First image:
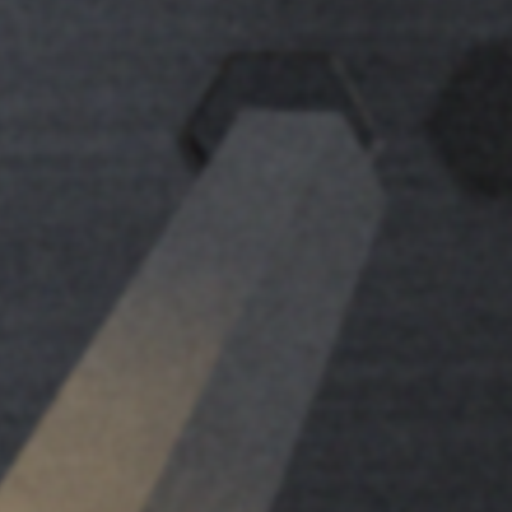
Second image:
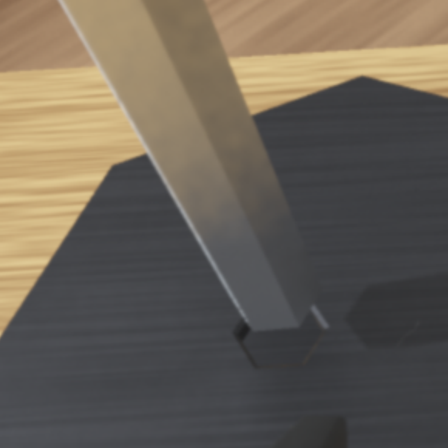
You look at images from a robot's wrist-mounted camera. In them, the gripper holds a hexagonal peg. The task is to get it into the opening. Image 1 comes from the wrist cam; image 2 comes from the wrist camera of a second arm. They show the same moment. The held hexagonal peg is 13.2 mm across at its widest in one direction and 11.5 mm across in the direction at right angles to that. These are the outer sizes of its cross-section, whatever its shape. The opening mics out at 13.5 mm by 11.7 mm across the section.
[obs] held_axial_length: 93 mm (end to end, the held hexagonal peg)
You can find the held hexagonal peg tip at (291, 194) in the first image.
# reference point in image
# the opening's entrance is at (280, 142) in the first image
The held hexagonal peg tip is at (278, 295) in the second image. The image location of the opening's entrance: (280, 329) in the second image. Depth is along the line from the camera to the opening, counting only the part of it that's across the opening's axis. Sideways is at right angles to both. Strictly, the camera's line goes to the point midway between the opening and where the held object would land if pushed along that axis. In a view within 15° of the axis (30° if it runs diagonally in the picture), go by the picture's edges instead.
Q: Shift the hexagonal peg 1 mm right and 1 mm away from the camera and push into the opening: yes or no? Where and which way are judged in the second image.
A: No. That move goes the wrong way. Swing the hexagonal peg's tail end 4 degrees right, pivoting on its leading end. Move the hexagonal peg 1 mm left and 1 mm away from the camera. Then slide it straight in.
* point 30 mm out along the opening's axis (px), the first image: (241, 280)
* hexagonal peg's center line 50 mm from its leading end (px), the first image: (133, 503)
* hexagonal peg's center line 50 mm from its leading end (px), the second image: (149, 36)
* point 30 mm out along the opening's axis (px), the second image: (239, 215)
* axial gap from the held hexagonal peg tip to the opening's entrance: 11 mm
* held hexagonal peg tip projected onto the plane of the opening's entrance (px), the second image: (290, 331)
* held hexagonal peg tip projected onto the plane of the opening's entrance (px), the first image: (302, 149)
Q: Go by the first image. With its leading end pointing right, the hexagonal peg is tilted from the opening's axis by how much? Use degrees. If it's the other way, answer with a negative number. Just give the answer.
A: 4
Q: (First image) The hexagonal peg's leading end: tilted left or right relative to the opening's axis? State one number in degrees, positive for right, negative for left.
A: 4
